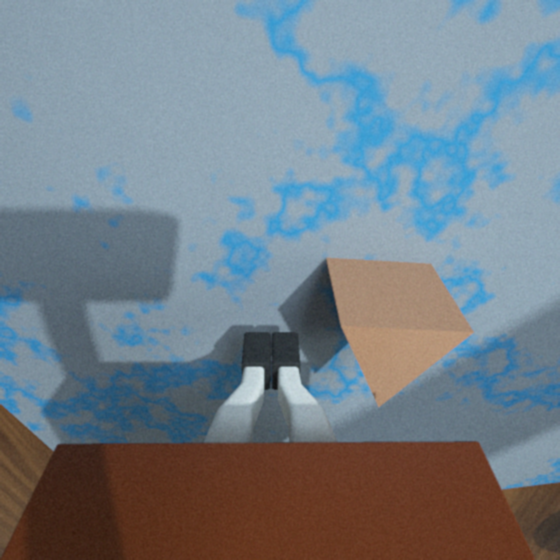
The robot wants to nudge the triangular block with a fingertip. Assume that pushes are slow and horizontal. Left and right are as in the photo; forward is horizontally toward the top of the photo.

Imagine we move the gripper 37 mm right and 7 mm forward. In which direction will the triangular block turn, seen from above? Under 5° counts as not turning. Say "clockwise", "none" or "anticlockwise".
anticlockwise

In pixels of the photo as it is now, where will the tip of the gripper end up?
(373, 329)

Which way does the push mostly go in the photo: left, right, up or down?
right

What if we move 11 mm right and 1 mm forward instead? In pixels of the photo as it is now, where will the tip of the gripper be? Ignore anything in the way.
(302, 342)
